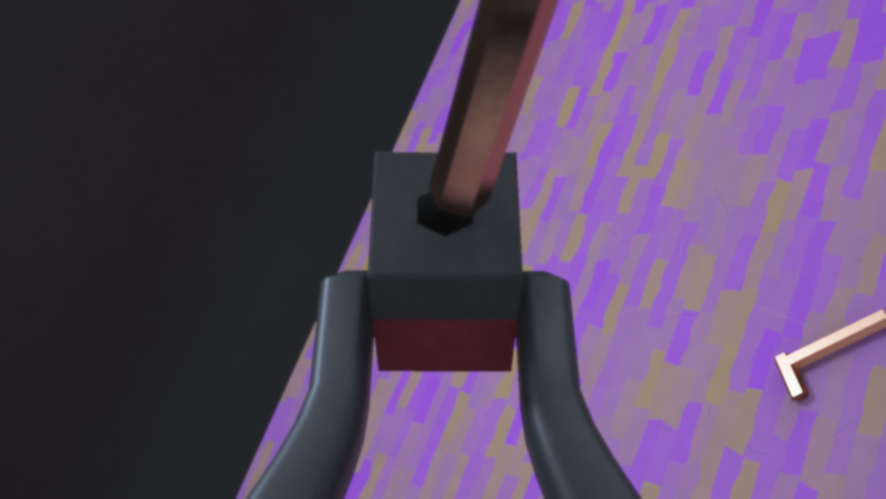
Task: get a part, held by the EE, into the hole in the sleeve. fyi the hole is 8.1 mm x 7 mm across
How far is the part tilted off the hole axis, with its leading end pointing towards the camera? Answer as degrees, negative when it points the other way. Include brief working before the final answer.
If it were straight, the part would be seen about 38° from end-on
It's seen about 43° from end-on
Its tail end leans 43 - 38 = 5° farther from the camera, so its leading end points closer to the camera
Final answer: +5

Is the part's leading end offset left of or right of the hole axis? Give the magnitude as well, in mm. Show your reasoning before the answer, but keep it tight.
Leading end at (457, 196), hole at (445, 210)
Gap along the axis ≈ 2.5 mm
Pushed straight in, it lands at (457, 209)
Its miss has a component of 11.8 px right
Scale that way ≈ 8.06 px/mm
Offset = 11.8 / 8.06 = 1.5 mm
Final answer: Right, 1.5 mm

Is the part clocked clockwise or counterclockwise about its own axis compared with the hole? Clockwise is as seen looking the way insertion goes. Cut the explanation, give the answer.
Counterclockwise

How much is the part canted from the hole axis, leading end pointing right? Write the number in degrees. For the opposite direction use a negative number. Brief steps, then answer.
Leading end at (457, 196)
20 mm back along its center line: (496, 73)
If it were straight, that would be at (459, 79)
The difference has a component of 36.4 px right
At about 9.51 px/mm, that's 36.4 / 9.51 = 3.8 mm
Its tail end leans asin(3.8 / 20) = 11° that way, so its leading end points left
Final answer: -11
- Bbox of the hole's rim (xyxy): [416, 186, 473, 235]
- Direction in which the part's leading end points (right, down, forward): [-0.19, 0.62, 0.76]
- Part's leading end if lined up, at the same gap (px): (445, 198)
